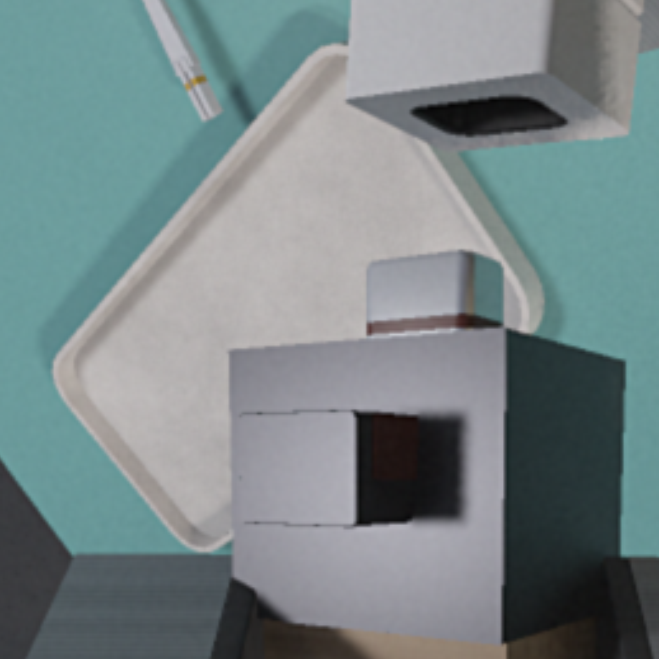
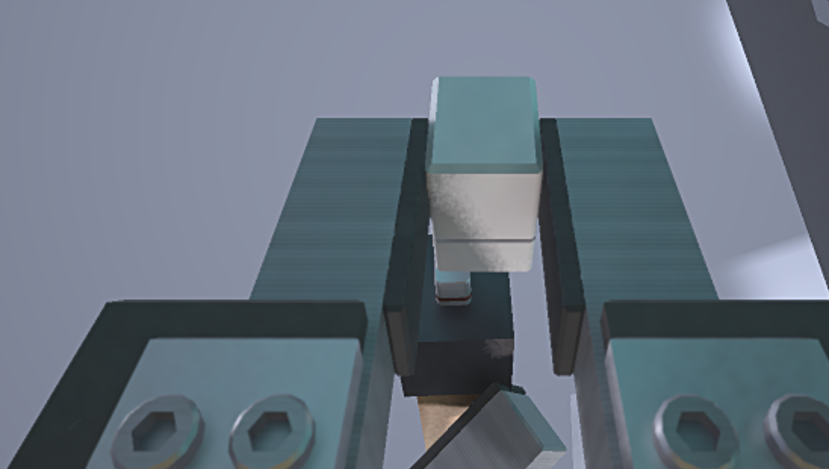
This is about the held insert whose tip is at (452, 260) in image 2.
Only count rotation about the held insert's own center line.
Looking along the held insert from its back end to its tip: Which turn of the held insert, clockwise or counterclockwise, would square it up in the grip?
Clockwise

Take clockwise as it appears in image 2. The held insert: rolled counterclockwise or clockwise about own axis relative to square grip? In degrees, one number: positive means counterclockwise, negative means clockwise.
-32

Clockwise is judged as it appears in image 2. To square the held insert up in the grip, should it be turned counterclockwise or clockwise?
Counterclockwise

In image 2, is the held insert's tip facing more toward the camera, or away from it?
Toward

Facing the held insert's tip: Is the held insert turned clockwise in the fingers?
Yes
